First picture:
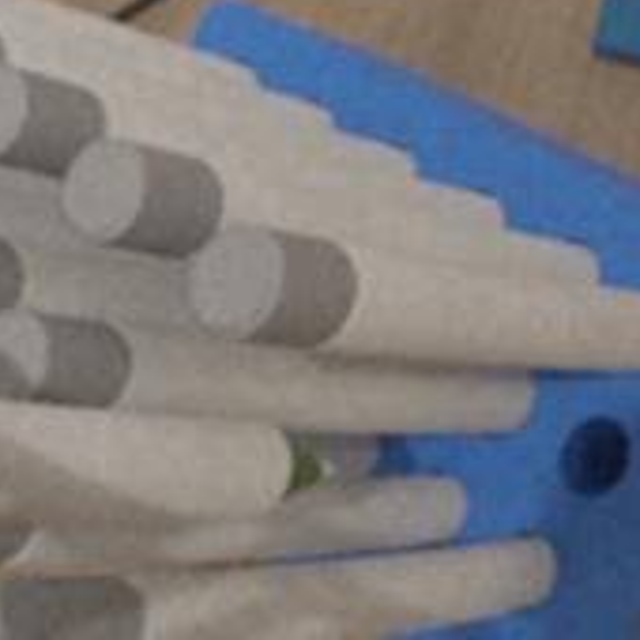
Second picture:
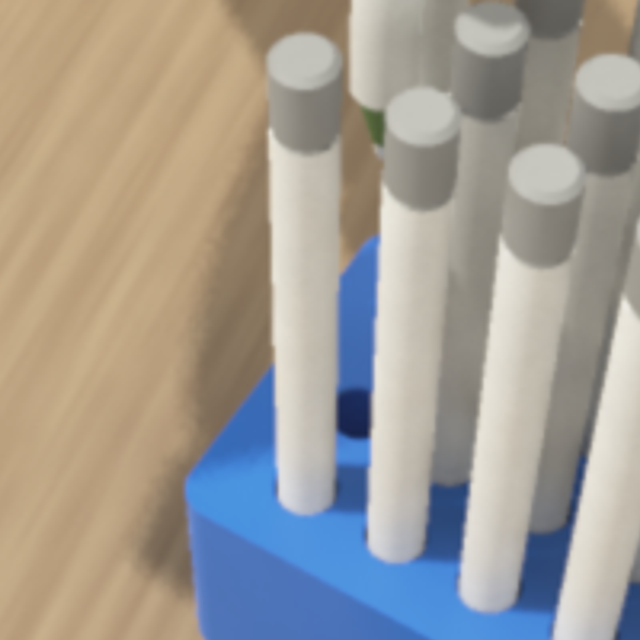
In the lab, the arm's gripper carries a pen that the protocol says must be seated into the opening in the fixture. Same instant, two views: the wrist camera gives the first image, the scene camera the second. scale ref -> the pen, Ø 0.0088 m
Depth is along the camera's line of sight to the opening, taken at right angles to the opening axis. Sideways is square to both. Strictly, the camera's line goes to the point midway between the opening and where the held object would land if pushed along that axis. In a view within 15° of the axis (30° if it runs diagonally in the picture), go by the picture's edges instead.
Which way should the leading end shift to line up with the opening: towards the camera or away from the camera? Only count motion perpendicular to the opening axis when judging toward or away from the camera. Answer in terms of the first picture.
Towards
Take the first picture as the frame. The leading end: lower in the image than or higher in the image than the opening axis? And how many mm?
0.2 mm lower
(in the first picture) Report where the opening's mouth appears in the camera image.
[592, 457]
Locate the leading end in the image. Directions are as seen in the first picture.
[330, 470]
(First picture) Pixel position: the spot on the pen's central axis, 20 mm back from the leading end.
[209, 470]
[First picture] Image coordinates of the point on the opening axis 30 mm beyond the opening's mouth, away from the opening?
[492, 463]
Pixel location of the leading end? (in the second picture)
[381, 156]
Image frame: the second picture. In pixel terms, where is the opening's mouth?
[360, 412]
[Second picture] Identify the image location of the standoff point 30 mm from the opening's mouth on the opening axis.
[364, 300]
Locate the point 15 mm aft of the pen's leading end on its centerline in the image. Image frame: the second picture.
[384, 80]
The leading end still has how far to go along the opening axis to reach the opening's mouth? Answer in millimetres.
62.2 mm
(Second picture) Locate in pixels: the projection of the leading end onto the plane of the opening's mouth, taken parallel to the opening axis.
[370, 411]
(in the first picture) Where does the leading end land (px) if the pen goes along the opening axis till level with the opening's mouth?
[580, 459]
